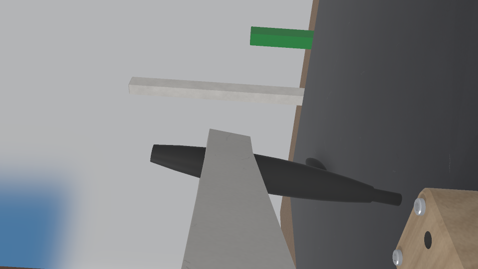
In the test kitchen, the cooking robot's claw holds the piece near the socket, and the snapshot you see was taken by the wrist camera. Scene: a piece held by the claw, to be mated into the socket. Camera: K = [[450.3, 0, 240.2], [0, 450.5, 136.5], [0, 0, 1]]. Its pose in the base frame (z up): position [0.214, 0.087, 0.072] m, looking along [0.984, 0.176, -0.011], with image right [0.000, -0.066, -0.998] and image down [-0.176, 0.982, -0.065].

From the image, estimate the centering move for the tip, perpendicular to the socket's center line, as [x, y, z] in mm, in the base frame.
[-22.6, 4.5, 0.0]

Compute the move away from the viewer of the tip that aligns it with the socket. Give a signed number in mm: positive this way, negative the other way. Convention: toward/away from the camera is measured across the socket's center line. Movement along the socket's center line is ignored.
-19.9

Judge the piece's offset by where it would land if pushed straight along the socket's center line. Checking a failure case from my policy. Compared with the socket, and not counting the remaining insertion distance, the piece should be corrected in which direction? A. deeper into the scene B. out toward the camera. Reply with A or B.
B

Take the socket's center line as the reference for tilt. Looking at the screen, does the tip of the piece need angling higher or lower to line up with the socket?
Higher

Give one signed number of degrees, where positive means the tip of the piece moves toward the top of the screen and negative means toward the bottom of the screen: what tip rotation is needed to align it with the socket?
7

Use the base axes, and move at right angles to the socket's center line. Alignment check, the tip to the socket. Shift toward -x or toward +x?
-x

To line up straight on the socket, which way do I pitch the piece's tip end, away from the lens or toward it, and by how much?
Toward the lens, 5°

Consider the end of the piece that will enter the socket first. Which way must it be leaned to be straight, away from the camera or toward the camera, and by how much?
Toward the camera, 5°

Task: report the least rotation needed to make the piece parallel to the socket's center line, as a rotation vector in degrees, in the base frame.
[-8, 3, 0]

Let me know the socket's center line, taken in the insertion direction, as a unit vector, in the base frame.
[0.00, 0.00, -1.00]
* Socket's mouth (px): [427, 240]
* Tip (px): [399, 199]
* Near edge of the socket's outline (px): [431, 240]
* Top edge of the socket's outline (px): [427, 231]
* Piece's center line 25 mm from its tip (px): [326, 186]
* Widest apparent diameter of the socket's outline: 18 px
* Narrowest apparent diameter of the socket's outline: 8 px
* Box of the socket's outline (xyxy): [424, 231, 431, 249]
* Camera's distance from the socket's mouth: 14.2 cm
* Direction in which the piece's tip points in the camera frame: [0.98, 0.19, 0.09]
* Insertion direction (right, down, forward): [1.00, 0.07, 0.01]

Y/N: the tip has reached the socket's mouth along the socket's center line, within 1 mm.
Yes
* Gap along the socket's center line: 1.0 mm
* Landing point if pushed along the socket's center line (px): [401, 199]
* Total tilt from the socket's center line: 8°
